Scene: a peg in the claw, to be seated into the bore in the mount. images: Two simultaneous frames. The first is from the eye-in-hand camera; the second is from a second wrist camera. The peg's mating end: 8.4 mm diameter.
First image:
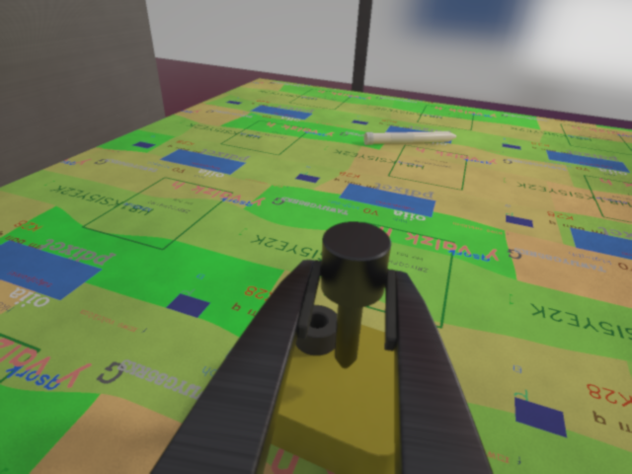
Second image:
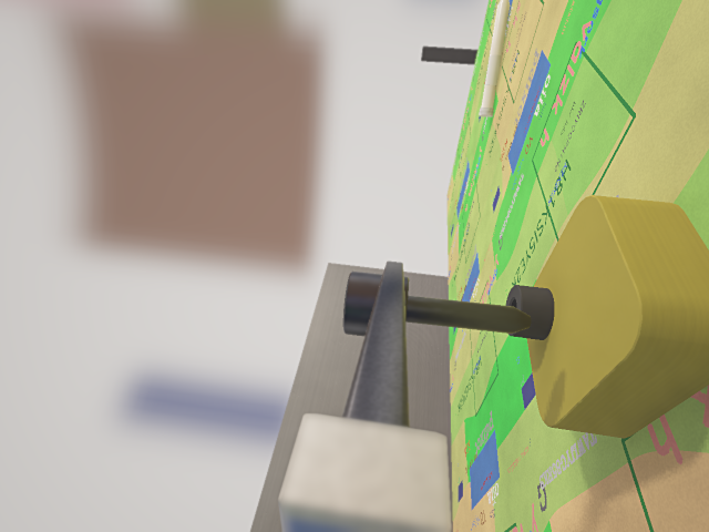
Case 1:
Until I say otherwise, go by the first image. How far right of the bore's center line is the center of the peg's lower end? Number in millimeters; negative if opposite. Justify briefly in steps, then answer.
Tip at [344, 364], bore at [317, 319]
Gap along the axis ≈ 2.8 mm
Pushed straight in, it lands at [344, 369]
Its miss has a component of 31.2 px right
Scale that way ≈ 2.54 px/mm
Offset = 31.2 / 2.54 = 12.3 mm
Final answer: +12.3
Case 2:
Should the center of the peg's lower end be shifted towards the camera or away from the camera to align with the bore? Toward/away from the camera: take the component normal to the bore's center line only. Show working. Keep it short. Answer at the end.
The first image: tip at [344, 364], bore at [317, 319]
The second image: tip at [528, 321], bore at [512, 310]
Let g be the gap along the axis, d the offset away from the first image's camera, and s the offset to the right in the first image
s ≈ 12.3 mm
In the first image it looks -15.4 mm out along the axis: 0.7 g + 0.71 d - 0.04 s = -15.4
In the second image it looks -5.0 mm out along the axis: 0.96 g + 0.24 d - 0.16 s = -5.0
Solving: g = 2.8 mm, d = -23.7 mm
Final answer: away
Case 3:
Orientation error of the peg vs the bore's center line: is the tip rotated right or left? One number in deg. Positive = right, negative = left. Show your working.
Tip at [344, 364]
50 mm back along its center line: [355, 253]
If it were straight, that would be at [358, 253]
The difference has a component of 3.4 px left
At about 3.39 px/mm, that's 3.4 / 3.39 = 1.0 mm
Its back end leans asin(1.0 / 50) = 1° that way, so its tip points right
Final answer: +1
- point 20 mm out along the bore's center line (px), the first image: [319, 283]
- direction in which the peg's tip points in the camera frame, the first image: [-0.03, 0.83, 0.56]
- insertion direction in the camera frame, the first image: [-0.05, 0.83, 0.56]
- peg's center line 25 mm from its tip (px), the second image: [445, 312]
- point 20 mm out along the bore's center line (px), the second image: [457, 303]
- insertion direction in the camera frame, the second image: [0.99, 0.12, -0.09]
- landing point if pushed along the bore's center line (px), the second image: [538, 323]
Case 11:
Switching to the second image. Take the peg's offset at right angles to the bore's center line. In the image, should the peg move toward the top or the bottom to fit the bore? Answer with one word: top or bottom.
top
